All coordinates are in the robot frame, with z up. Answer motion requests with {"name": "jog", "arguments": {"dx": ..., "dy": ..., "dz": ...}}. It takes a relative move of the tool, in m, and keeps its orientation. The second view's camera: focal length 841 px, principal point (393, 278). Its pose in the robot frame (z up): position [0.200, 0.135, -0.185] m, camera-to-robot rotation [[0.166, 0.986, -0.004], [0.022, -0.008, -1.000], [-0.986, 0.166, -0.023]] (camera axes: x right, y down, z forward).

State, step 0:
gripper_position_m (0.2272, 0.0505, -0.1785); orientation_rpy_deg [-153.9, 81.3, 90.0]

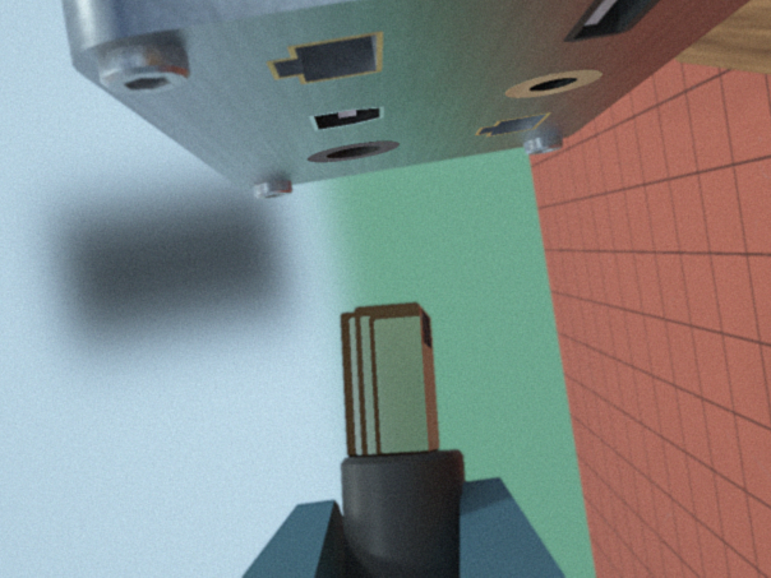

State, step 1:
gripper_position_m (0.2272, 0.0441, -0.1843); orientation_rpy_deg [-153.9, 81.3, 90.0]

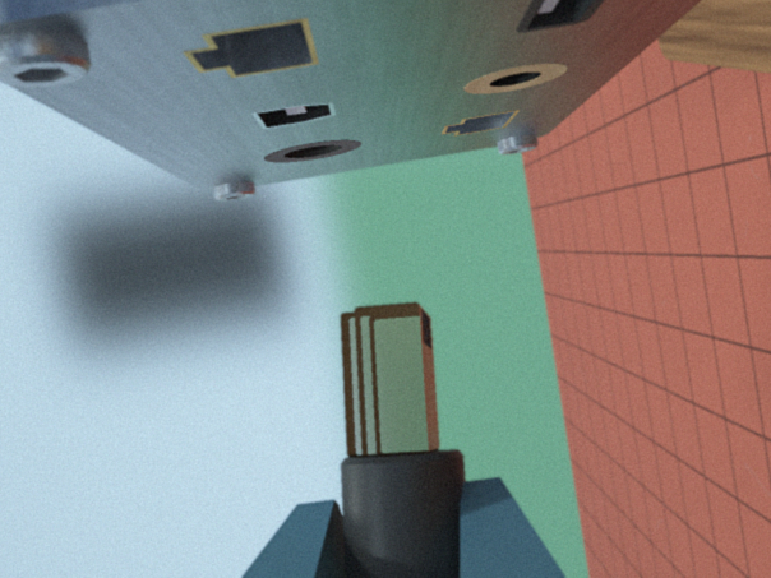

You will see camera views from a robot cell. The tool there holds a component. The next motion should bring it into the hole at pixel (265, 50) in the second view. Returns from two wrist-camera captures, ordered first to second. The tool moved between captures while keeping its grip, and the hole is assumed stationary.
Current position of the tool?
(0.2272, 0.0441, -0.1843)
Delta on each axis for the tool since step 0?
(0.0000, -0.0064, -0.0058)
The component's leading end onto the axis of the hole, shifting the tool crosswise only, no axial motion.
{"name": "jog", "arguments": {"dx": 0.0000, "dy": 0.0206, "dz": 0.0073}}
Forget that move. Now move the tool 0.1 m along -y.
{"name": "jog", "arguments": {"dx": 0.0000, "dy": -0.1000, "dz": 0.0000}}
